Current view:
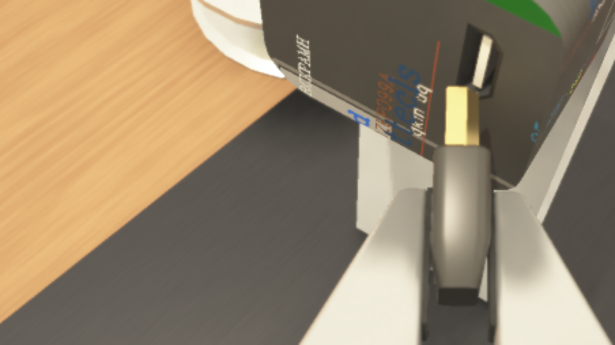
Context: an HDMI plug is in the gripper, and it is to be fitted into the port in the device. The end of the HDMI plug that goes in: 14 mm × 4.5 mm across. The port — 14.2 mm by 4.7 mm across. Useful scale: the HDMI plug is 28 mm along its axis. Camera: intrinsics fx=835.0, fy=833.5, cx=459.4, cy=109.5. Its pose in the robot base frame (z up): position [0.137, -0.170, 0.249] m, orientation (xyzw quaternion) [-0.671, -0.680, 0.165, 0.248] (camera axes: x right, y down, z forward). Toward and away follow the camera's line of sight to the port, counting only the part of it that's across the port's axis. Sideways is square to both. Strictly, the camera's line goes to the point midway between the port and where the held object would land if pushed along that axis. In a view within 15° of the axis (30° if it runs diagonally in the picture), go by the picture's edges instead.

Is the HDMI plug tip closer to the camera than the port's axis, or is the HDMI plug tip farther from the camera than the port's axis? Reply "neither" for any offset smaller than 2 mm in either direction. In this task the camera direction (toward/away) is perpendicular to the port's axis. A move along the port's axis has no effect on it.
farther

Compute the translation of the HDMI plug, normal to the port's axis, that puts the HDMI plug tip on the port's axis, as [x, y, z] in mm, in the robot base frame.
[0.1, 0.2, 6.4]

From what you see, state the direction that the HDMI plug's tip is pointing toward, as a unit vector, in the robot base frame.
[-0.99, 0.02, 0.16]

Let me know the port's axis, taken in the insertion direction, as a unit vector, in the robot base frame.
[-0.87, 0.50, 0.00]

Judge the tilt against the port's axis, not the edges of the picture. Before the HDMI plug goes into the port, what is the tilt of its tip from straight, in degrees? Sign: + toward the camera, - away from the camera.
+3°

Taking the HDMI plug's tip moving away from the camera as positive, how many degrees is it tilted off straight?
-3°

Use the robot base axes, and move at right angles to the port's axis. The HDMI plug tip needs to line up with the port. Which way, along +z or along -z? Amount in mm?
+z, 6.4 mm

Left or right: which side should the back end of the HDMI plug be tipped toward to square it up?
Left

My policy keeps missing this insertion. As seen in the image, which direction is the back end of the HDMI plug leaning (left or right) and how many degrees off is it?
Right, 30 degrees

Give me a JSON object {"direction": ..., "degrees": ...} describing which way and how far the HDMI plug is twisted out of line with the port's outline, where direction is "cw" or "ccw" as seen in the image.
{"direction": "ccw", "degrees": 3}

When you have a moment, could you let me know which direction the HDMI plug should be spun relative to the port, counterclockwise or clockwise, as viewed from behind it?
Clockwise

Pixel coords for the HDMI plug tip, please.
(462, 107)

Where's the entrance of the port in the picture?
(479, 66)

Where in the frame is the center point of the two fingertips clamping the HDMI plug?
(460, 198)

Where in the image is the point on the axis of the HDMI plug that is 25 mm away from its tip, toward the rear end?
(458, 277)

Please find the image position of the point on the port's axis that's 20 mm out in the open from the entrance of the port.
(406, 170)

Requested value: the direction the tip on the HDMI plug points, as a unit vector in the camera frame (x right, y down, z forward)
[0.02, -0.91, 0.42]

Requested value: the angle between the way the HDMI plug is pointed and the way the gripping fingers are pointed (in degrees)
16°

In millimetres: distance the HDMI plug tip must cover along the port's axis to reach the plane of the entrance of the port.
3.2 mm

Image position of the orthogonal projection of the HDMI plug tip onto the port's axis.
(468, 82)

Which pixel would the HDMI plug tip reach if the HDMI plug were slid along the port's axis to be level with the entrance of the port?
(472, 92)
